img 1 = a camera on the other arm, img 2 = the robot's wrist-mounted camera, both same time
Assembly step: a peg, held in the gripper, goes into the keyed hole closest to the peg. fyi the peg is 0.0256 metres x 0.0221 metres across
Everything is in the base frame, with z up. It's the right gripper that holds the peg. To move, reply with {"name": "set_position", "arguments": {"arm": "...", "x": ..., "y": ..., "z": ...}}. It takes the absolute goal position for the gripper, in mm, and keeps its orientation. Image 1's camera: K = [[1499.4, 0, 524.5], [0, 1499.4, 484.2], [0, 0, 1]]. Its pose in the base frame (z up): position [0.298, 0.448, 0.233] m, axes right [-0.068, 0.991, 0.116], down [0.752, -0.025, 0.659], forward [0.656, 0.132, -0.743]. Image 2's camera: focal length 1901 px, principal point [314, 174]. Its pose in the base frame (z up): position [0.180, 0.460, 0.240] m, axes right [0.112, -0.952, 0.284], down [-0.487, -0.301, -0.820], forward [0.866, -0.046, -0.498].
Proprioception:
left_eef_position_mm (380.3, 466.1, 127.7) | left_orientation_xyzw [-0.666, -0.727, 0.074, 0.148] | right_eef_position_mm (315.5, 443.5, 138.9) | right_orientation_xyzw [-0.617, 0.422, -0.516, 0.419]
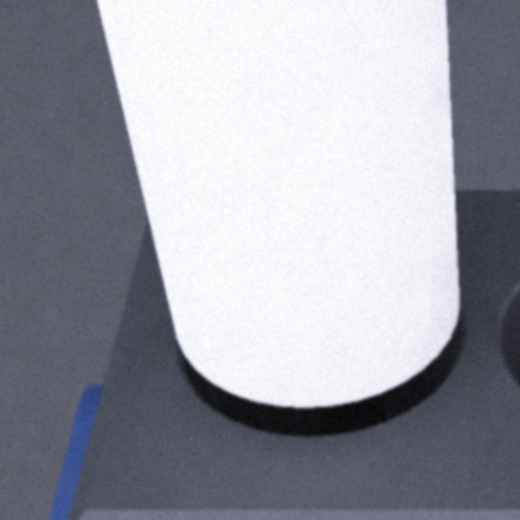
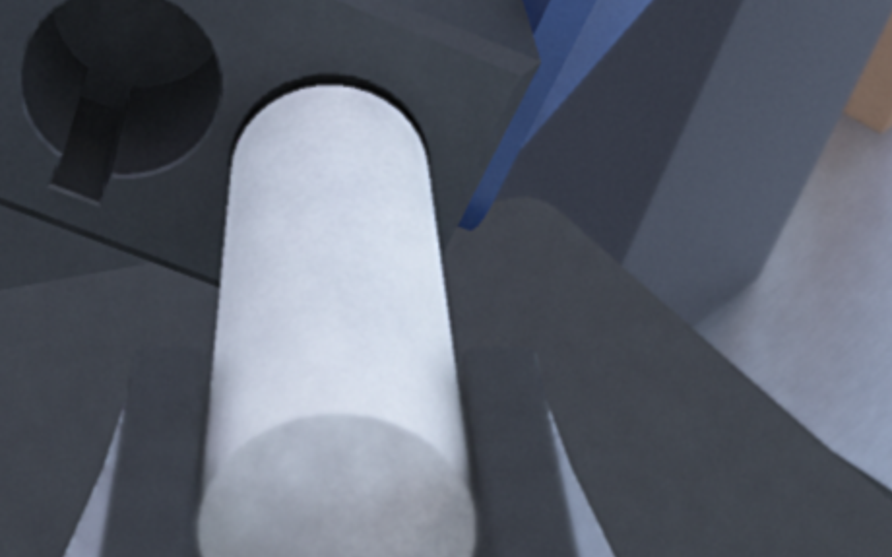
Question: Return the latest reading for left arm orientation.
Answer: [-0.666, -0.727, 0.074, 0.148]
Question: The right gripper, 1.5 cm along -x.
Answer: {"name": "set_position", "arguments": {"arm": "right", "x": 300.5, "y": 443.5, "z": 138.9}}
